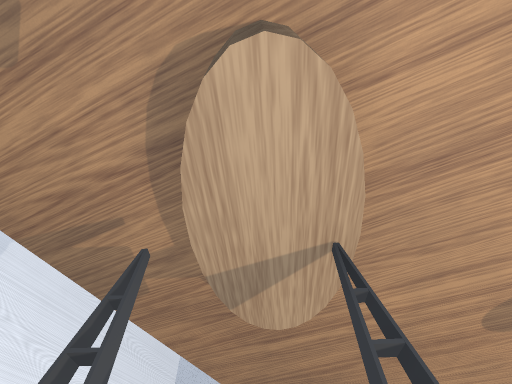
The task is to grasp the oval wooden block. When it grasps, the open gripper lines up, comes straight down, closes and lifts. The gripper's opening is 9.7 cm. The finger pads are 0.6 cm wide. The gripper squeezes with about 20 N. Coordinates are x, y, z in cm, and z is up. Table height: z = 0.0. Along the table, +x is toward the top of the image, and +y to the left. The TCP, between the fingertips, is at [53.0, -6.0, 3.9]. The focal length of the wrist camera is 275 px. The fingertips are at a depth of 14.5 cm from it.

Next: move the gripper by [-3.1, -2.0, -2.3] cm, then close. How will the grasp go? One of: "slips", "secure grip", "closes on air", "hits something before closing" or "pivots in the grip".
secure grip

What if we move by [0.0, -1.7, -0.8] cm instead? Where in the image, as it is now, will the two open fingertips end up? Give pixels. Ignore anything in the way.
[183, 241] and [359, 235]

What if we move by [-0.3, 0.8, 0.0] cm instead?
[135, 255] and [316, 250]
